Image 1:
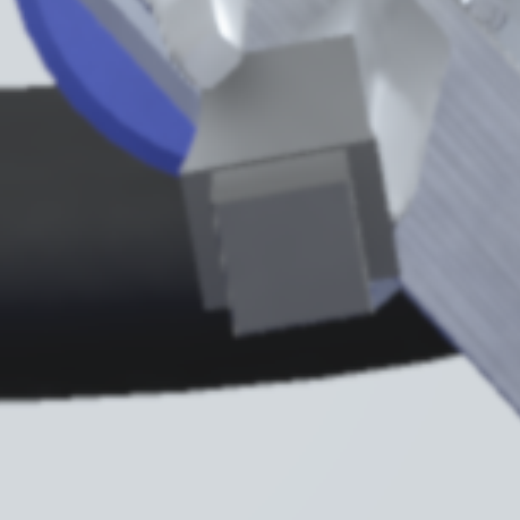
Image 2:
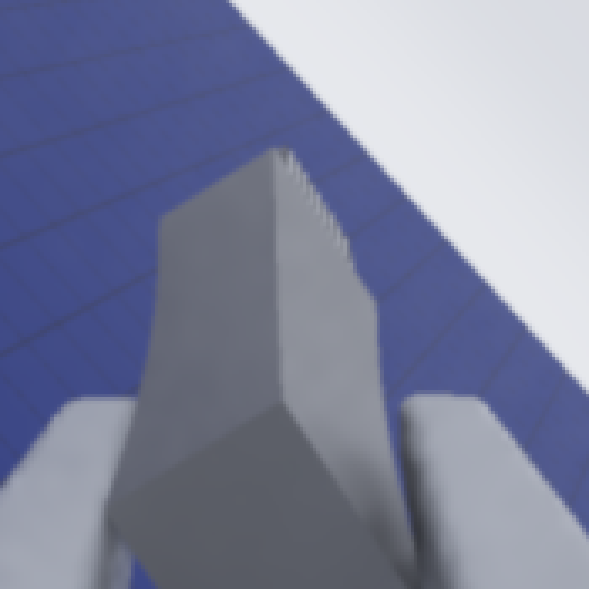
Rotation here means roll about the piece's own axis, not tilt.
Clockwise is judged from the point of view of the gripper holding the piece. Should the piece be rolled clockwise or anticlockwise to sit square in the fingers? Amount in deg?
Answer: clockwise, 31.9°
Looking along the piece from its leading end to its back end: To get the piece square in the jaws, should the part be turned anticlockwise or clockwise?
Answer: anticlockwise
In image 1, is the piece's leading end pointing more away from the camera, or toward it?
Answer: toward
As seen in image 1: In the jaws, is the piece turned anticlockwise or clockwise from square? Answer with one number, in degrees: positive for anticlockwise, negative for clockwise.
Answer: -31.9
